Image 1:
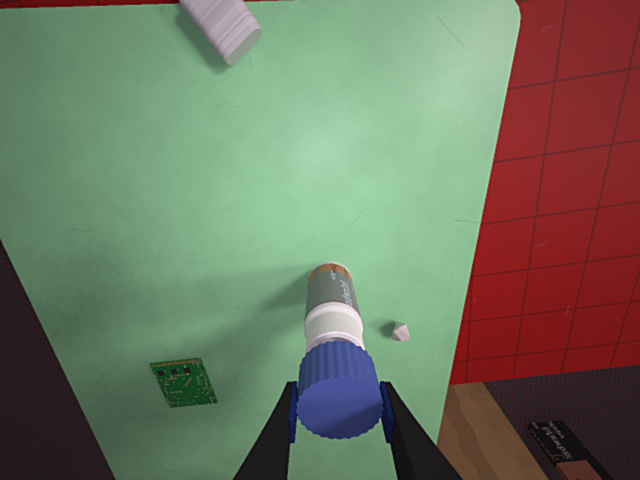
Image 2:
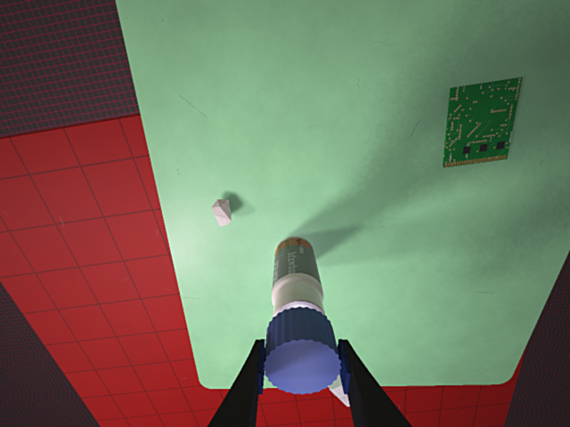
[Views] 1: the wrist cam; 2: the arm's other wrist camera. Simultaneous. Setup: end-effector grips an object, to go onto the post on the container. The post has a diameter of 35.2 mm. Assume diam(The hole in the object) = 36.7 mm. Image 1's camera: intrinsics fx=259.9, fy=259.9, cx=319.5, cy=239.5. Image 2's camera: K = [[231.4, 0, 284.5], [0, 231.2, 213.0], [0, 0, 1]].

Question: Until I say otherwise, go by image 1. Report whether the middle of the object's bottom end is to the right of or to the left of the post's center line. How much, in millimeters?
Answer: right, 0.3 mm
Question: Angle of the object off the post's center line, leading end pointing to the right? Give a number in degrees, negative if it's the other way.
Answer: 0
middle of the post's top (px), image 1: (335, 357)
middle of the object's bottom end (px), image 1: (336, 370)
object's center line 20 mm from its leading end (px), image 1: (339, 404)
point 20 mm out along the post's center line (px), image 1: (337, 387)
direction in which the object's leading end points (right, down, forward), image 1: [0.00, -0.35, 0.94]
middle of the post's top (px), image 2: (299, 322)
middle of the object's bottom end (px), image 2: (299, 332)
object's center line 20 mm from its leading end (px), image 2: (302, 363)
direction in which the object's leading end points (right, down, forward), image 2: [0.00, -0.35, 0.94]
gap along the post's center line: 9.1 mm
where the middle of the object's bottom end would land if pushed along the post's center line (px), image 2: (298, 321)
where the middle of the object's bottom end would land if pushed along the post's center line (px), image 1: (335, 357)
